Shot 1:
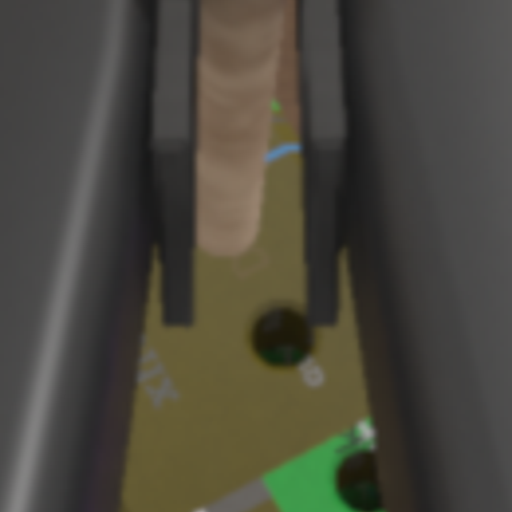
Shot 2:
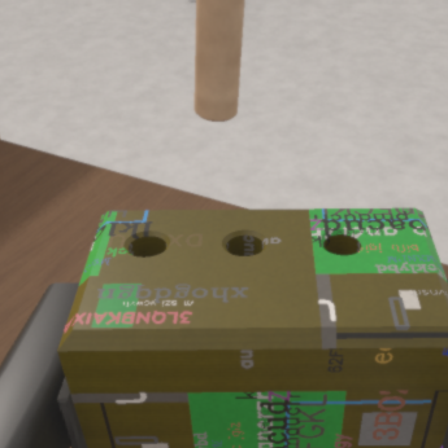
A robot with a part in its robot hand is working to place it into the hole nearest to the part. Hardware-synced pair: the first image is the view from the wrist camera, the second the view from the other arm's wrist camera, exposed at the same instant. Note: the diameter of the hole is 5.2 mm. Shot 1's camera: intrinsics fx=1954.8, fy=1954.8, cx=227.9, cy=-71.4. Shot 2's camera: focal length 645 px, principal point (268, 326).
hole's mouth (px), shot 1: (282, 335)
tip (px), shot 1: (224, 226)
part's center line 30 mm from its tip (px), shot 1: (237, 53)
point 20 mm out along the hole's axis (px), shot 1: (286, 231)
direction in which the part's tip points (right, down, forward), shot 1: [-0.03, 0.46, 0.89]
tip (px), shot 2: (215, 113)
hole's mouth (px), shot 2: (244, 242)
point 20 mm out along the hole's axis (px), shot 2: (240, 97)
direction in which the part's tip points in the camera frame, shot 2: [-0.09, 0.73, 0.68]
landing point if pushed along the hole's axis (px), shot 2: (224, 258)
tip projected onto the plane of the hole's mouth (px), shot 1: (227, 328)
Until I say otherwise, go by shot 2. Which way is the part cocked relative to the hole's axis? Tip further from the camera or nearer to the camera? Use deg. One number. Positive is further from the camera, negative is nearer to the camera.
1
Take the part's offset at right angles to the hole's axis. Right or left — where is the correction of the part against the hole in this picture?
Right
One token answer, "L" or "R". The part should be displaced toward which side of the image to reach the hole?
R
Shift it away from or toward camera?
Away
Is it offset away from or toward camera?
Toward
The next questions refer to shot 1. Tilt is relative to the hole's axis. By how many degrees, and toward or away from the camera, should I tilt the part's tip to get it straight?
5 degrees, toward the camera.
